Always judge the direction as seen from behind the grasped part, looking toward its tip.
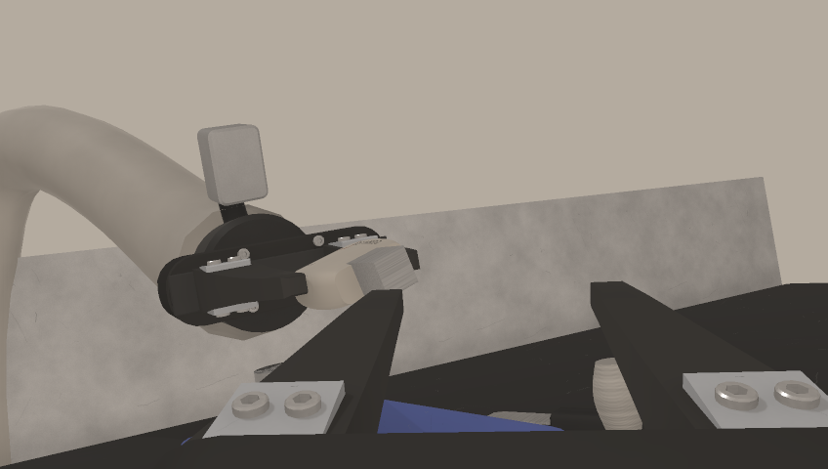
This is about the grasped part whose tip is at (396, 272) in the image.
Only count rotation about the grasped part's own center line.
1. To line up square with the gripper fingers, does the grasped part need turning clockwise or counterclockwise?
counterclockwise
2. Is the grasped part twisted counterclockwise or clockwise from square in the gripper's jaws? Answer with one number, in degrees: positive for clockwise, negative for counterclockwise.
14
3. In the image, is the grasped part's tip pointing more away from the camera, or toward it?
toward
